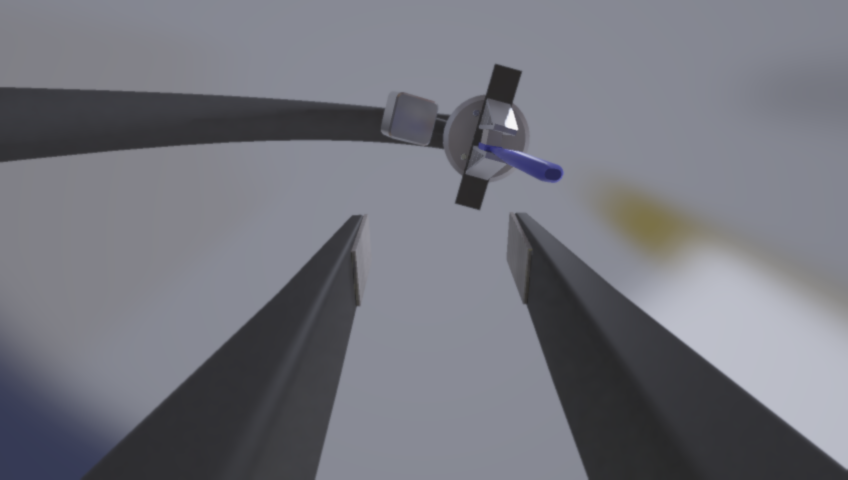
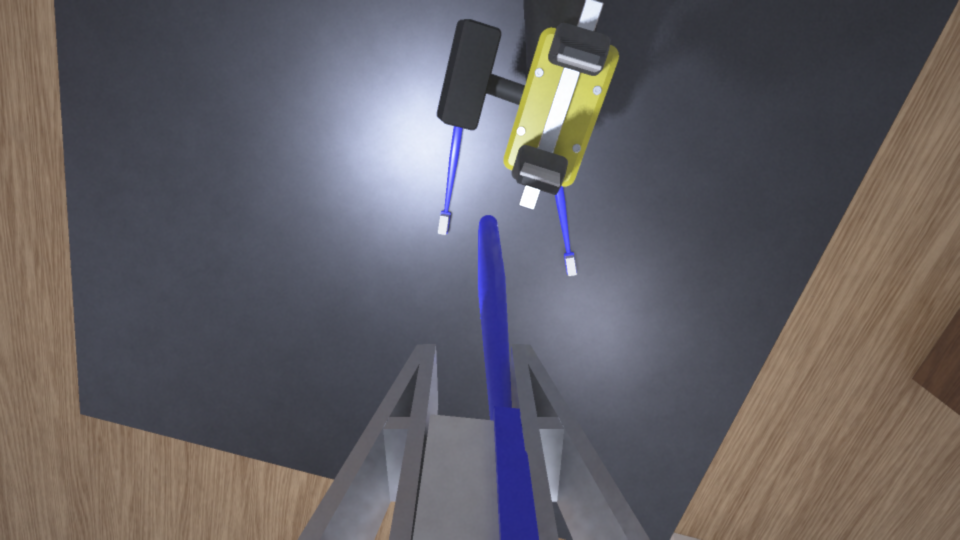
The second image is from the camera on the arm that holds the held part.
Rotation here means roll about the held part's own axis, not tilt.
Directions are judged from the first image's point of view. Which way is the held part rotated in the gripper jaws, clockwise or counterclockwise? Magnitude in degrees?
Counterclockwise, 6°
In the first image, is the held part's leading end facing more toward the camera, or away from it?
Toward
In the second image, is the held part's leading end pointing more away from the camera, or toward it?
Away
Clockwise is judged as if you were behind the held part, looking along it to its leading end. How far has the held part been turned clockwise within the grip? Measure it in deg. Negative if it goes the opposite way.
6
